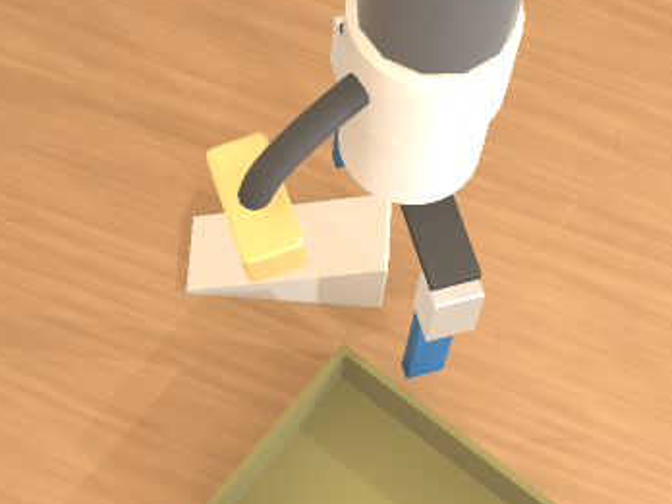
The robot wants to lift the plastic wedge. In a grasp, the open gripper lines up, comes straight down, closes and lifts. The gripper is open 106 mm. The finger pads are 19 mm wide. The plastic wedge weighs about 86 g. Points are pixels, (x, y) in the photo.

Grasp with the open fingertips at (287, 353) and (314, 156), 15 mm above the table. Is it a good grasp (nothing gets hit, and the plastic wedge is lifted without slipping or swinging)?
Yes
